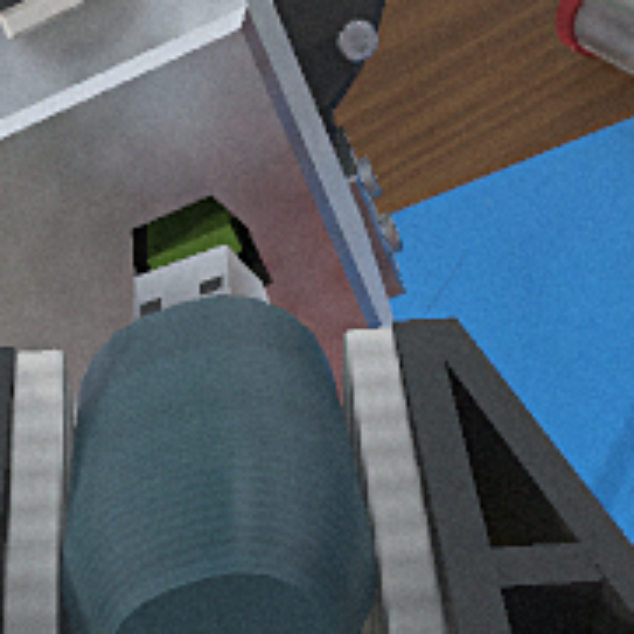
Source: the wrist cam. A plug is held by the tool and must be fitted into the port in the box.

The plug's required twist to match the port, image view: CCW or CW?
CCW
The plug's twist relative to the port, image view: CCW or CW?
CW
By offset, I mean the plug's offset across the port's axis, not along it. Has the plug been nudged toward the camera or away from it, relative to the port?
Toward it
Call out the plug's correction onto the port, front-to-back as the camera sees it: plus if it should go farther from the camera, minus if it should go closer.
+4 mm
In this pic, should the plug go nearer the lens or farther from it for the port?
Farther
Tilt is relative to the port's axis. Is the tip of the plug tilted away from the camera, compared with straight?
Yes
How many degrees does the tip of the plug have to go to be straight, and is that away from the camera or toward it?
4°, toward the camera
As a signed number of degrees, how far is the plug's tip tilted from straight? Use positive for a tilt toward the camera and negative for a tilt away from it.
-4°
